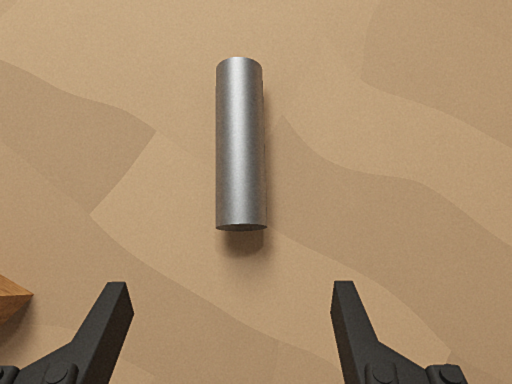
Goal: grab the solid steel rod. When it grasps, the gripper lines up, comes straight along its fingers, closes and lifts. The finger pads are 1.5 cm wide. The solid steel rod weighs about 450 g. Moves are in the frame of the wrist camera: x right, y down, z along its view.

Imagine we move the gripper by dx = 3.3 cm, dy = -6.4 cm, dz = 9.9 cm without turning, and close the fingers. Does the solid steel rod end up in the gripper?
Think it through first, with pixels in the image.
Open fingertips: [244, 139] and [352, 138]
Their height above the table: 0.9 cm
Way in: a finger hits the solid steel rod at [239, 178].
Answer: No.
